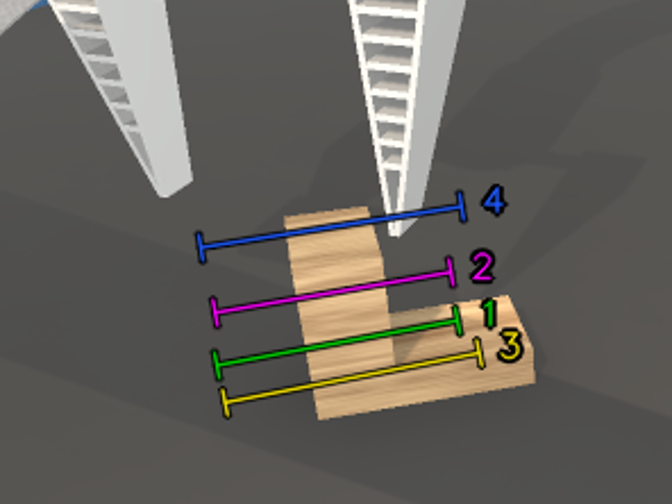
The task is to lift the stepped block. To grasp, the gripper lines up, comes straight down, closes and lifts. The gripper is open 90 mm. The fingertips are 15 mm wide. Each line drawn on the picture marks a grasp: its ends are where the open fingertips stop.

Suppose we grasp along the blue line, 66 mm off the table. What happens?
The fingers miss it, and close on air.
